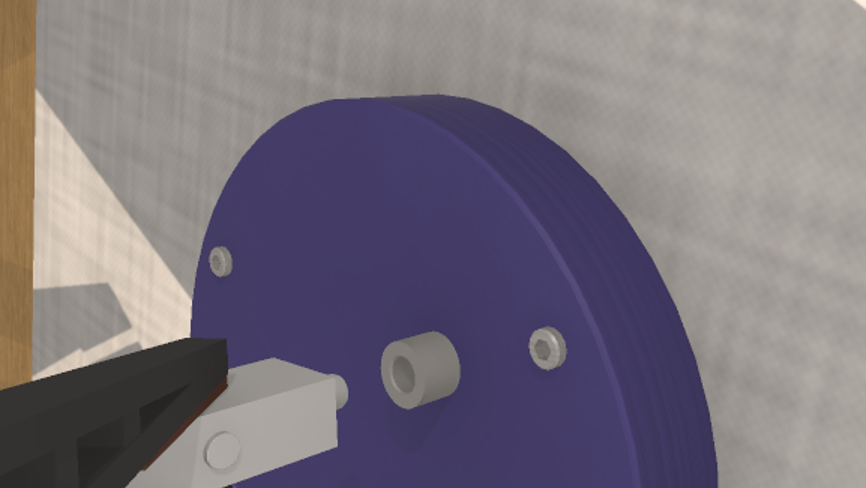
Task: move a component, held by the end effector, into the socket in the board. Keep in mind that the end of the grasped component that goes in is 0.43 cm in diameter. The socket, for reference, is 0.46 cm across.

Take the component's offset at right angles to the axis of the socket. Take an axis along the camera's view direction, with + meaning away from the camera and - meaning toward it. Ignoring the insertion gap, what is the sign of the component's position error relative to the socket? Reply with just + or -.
+
